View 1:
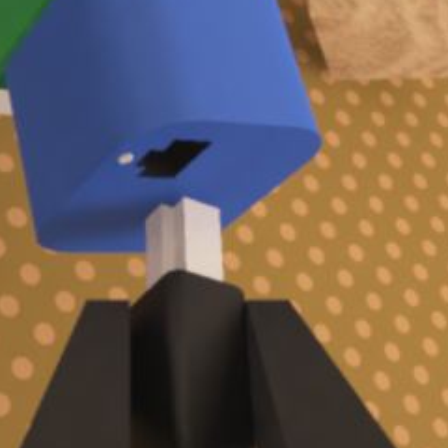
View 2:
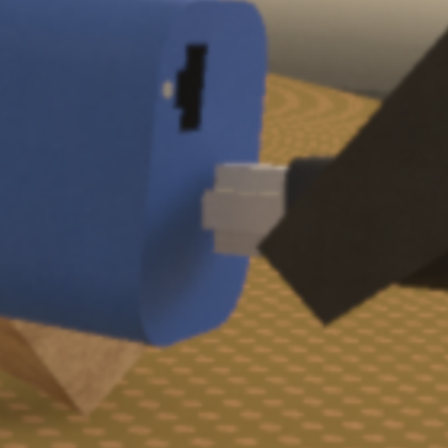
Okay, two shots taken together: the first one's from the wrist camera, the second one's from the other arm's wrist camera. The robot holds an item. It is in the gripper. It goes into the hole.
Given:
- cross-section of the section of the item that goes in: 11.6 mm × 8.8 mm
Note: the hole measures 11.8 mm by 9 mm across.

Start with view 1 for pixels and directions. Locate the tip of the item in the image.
(182, 220)
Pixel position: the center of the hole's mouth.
(174, 159)
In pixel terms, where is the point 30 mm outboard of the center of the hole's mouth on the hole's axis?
(223, 353)
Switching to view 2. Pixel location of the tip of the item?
(229, 207)
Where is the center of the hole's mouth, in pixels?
(193, 87)
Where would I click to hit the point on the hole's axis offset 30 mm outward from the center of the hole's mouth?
(405, 114)
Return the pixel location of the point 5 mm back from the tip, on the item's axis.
(256, 209)
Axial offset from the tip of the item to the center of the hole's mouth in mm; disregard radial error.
1.9 mm
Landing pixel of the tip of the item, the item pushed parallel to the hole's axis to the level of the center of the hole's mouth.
(216, 205)
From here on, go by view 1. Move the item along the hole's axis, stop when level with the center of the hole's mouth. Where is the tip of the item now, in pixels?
(180, 209)
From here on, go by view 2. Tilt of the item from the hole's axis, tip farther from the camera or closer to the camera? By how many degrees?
Farther, 17.5°
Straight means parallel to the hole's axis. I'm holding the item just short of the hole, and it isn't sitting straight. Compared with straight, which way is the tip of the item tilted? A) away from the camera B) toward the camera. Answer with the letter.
A
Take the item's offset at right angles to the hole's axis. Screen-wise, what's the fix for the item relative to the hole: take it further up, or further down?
Take it further up on the screen.
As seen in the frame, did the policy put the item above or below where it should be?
Below
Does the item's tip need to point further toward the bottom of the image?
No
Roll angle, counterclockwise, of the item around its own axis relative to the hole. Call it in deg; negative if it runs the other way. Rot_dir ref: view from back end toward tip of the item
-1.6
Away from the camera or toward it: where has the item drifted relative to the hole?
Away from it
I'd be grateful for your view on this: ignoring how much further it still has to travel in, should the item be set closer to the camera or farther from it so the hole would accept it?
closer
